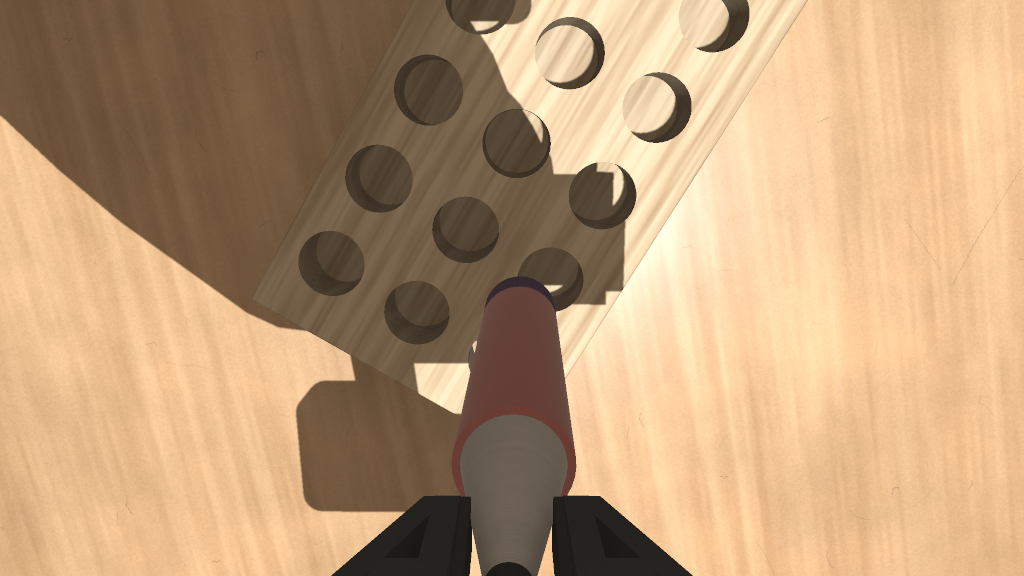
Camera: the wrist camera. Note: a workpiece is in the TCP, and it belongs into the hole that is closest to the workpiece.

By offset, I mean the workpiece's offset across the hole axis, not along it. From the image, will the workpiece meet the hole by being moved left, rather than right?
No
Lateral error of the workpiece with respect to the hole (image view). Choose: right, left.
Left
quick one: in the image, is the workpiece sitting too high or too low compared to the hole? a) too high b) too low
b
